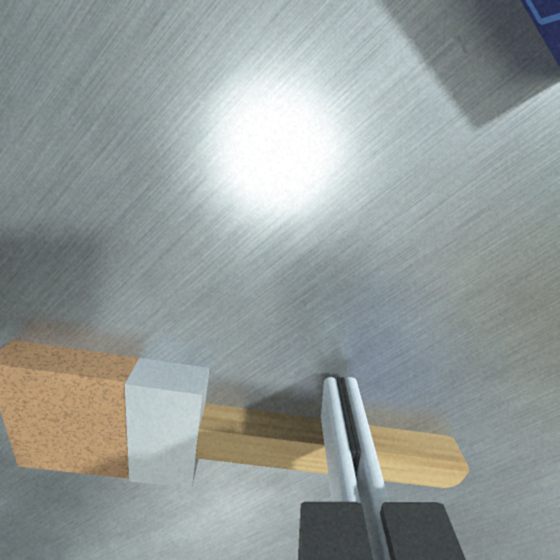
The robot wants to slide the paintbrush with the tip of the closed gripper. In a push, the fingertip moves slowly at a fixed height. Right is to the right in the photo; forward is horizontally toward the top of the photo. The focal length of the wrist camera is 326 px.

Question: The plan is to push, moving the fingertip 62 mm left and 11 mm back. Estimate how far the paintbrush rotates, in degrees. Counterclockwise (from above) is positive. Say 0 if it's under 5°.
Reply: 0

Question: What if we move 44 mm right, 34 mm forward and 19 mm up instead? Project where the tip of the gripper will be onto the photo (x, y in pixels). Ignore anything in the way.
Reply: (514, 367)
